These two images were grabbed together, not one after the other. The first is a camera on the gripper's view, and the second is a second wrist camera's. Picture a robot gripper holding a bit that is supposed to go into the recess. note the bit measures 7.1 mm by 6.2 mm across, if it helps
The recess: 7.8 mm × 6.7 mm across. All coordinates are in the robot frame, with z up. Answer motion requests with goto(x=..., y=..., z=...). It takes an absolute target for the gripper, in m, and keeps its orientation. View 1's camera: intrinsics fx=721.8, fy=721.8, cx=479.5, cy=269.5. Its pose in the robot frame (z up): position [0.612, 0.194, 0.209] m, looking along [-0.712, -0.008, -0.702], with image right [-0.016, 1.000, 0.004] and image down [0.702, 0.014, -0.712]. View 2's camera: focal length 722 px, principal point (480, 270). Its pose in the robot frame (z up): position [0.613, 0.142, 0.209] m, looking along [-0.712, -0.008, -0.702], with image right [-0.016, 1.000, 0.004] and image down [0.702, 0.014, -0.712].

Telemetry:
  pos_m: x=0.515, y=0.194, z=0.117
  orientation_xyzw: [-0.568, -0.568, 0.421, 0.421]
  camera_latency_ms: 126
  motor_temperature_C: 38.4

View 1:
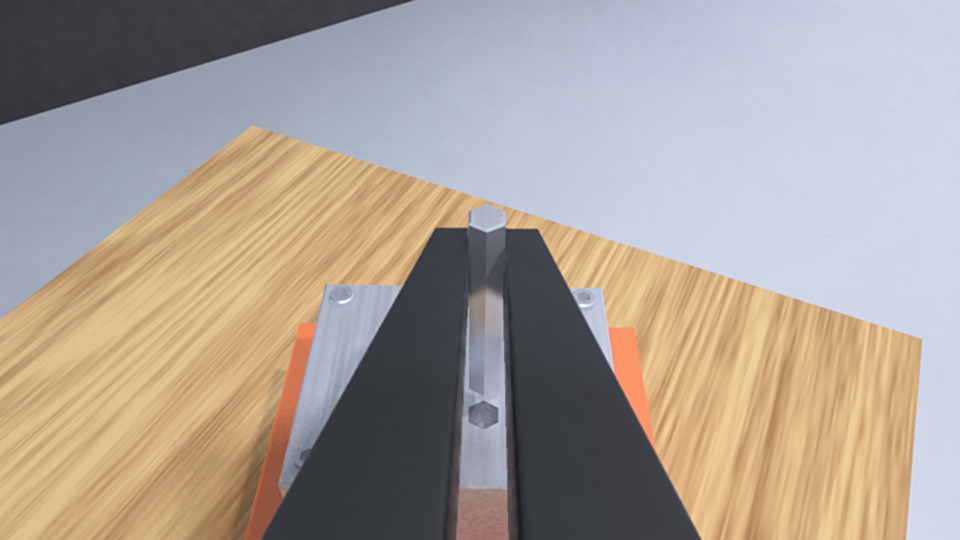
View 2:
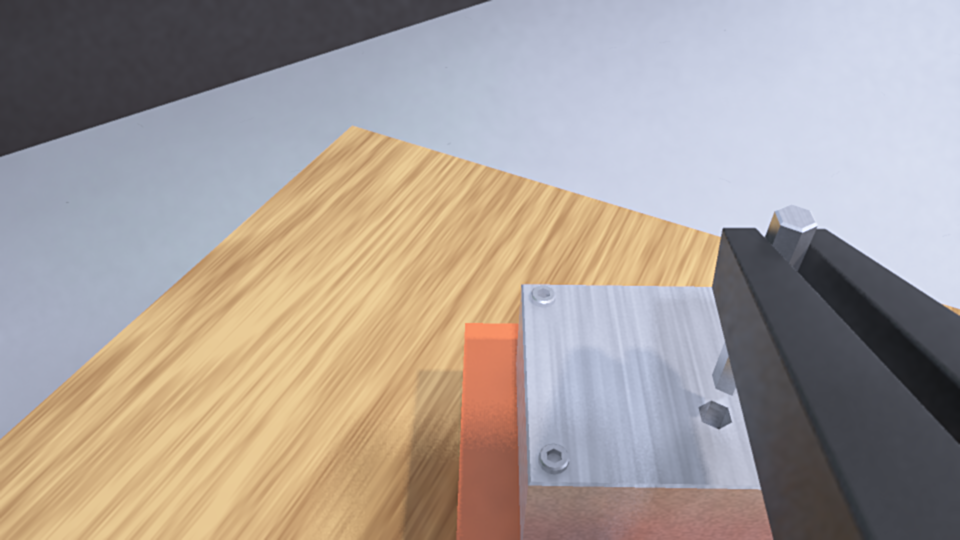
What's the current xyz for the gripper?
x=0.515, y=0.194, z=0.117

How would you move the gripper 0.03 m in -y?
goto(x=0.515, y=0.164, z=0.117)

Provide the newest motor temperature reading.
38.4 C

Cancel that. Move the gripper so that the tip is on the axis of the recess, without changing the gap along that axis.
goto(x=0.515, y=0.194, z=0.117)
